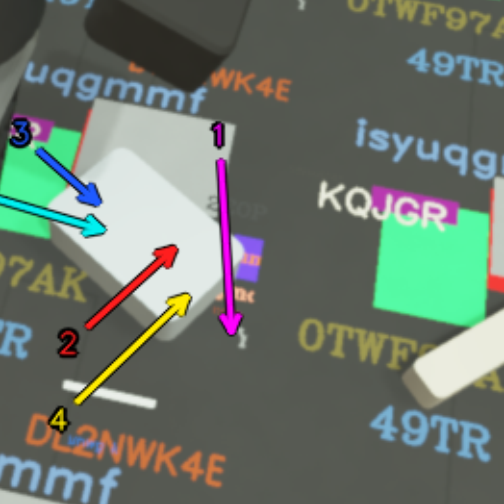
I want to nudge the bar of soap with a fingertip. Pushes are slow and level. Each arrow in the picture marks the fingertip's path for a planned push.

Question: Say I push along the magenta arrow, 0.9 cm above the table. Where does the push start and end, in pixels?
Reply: From [220, 161] to [231, 331]

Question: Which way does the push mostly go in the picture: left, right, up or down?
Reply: down

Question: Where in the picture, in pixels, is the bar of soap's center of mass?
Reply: [143, 242]

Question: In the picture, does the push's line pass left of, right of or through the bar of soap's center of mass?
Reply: Right of it

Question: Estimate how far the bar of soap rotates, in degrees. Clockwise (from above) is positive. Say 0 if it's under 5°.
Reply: 27
